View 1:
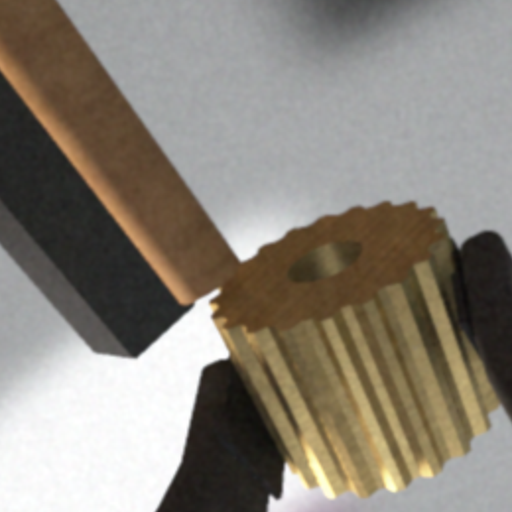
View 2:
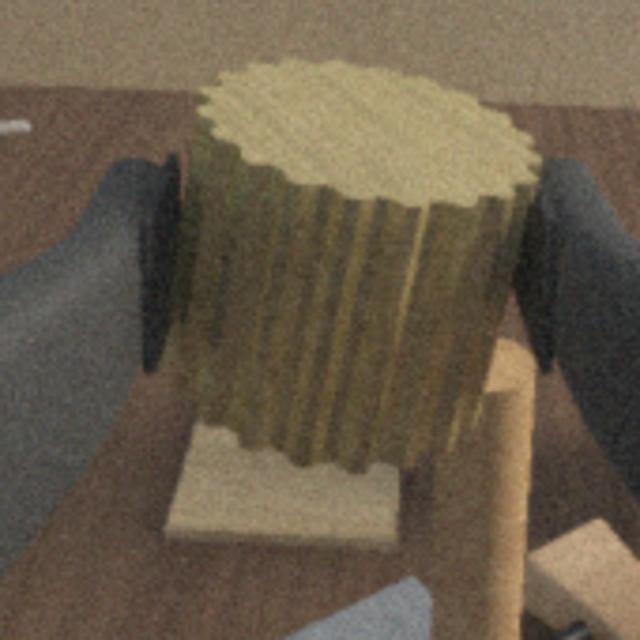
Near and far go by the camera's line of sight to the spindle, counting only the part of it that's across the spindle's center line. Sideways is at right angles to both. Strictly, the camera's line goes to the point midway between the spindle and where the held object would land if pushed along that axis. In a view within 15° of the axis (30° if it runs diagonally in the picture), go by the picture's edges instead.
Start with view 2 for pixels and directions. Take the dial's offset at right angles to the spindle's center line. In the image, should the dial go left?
No
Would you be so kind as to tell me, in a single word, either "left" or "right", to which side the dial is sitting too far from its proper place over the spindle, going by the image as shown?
left
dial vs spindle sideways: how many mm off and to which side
14 mm, left
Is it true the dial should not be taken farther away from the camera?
No
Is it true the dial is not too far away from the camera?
Yes
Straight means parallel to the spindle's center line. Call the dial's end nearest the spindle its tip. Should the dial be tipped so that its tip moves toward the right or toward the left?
Its tip should move toward the right.
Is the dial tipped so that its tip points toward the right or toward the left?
Its tip points toward the left.
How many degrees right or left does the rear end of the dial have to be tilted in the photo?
9.8° left.
